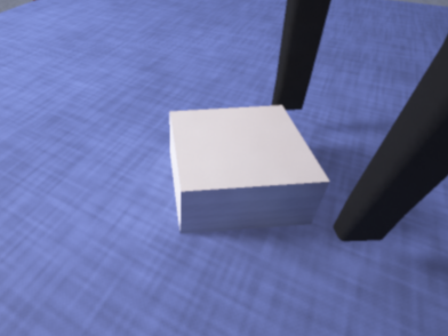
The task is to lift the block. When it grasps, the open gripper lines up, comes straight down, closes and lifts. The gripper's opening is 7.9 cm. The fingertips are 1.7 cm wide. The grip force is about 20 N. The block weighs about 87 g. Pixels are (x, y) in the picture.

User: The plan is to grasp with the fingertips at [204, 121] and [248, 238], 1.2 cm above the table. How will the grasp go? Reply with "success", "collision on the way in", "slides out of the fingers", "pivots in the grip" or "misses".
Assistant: success
